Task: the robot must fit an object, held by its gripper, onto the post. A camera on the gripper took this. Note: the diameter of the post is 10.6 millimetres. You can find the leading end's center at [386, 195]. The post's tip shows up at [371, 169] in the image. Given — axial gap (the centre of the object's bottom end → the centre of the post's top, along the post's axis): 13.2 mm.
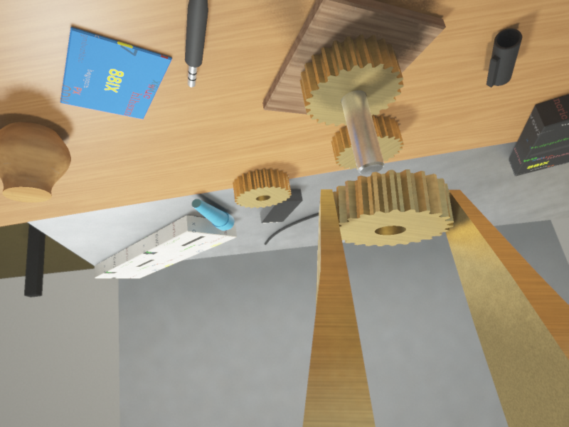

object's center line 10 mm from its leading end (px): [389, 221]
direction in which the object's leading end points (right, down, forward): [0.01, -0.94, 0.35]
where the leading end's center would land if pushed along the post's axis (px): [378, 163]
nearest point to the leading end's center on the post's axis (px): [379, 200]
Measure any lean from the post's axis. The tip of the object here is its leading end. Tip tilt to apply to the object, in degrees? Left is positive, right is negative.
+8°
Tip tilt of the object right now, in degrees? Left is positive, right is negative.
-8°
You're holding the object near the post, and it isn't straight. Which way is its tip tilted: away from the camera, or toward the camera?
away
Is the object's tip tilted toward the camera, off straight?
No.
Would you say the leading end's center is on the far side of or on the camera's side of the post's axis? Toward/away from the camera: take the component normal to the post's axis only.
camera's side
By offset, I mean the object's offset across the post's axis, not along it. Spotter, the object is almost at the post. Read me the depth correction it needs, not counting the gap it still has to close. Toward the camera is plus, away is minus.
-4.1 mm
